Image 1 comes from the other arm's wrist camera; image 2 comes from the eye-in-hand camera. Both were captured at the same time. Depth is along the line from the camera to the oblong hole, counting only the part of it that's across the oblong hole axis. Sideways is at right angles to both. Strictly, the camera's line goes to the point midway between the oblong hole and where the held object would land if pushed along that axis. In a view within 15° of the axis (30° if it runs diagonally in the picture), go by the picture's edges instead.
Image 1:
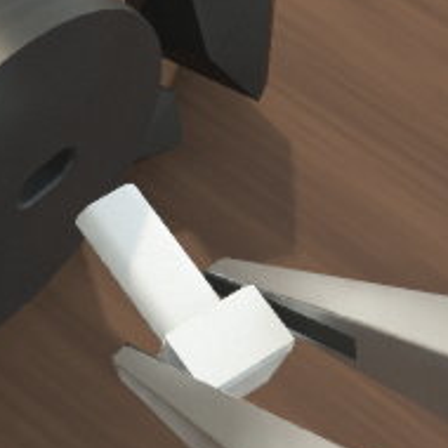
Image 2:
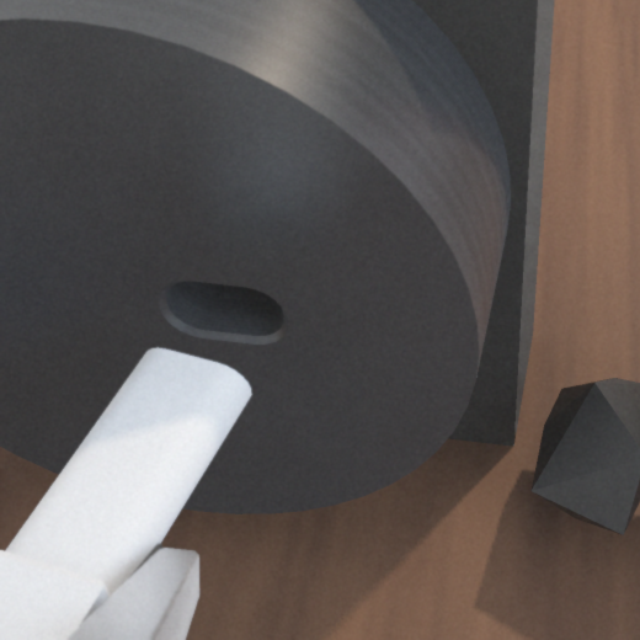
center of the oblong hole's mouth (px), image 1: (46, 178)
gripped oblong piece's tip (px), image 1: (105, 204)
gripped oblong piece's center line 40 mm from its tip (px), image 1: (216, 355)
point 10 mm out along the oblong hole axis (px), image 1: (79, 206)
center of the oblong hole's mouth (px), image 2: (223, 313)
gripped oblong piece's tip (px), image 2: (198, 375)
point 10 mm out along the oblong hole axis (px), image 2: (200, 365)
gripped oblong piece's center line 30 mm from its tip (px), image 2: (66, 575)
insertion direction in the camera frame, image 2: [0.08, -0.69, 0.72]
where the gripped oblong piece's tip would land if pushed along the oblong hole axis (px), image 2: (234, 293)
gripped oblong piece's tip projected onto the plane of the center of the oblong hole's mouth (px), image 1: (53, 160)
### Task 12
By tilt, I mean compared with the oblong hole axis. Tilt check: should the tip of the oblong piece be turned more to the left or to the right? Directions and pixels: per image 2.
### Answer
left
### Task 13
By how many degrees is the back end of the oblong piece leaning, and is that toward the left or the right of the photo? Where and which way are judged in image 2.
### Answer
8°, toward the left.
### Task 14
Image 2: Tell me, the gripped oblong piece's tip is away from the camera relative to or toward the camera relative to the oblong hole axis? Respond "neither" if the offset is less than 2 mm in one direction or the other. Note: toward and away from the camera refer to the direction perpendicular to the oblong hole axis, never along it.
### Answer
toward
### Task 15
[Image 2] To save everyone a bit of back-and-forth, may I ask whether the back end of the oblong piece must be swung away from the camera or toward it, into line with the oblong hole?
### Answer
Toward
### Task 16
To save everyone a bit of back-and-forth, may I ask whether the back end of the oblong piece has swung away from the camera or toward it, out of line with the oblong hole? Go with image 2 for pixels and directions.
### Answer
Away
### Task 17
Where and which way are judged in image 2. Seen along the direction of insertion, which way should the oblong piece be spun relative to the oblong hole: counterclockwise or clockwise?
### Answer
It should be spun clockwise.
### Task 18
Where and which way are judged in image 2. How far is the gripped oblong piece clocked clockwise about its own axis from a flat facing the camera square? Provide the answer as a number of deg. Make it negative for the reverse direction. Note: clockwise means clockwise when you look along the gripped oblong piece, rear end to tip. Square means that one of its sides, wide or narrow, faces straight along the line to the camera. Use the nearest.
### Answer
-30
